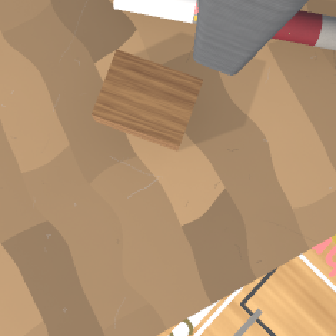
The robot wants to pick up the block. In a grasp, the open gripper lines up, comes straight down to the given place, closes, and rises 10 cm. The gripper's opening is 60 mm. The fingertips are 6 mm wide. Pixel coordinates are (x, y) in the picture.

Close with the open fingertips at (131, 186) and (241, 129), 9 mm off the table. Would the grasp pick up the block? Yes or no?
No
